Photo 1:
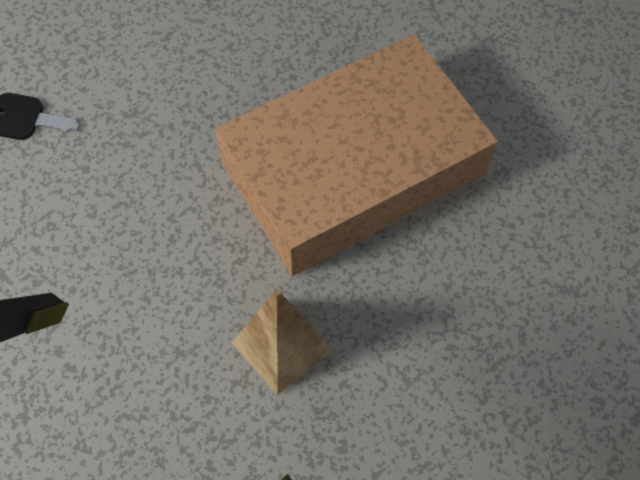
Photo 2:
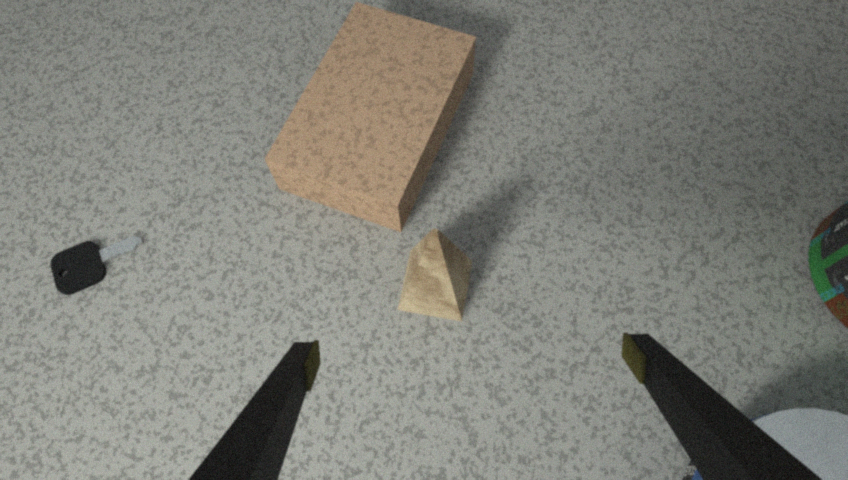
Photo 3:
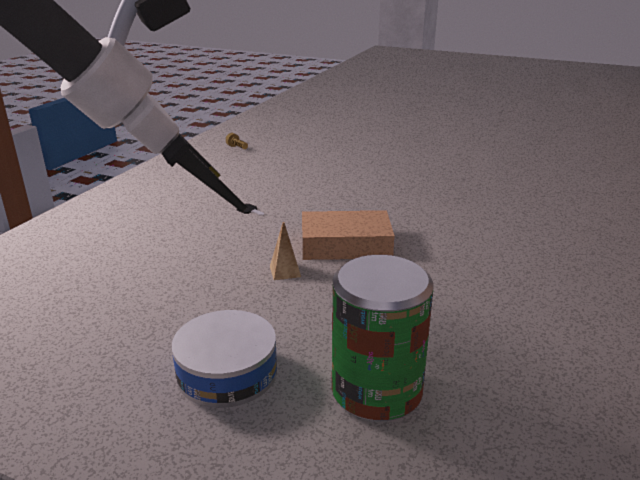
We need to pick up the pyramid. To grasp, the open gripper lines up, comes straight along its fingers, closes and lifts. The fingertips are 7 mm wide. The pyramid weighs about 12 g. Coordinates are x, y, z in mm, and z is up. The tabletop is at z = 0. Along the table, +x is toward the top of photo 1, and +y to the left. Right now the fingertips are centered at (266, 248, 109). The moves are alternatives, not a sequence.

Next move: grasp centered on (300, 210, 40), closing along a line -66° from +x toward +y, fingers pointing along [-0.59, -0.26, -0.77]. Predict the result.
It's held firmly, and lifts cleanly.

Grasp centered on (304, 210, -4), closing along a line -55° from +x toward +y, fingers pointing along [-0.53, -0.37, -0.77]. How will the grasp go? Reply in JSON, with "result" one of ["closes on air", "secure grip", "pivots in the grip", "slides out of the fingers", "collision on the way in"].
{"result": "collision on the way in"}

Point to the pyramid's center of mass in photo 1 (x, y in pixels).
(280, 333)
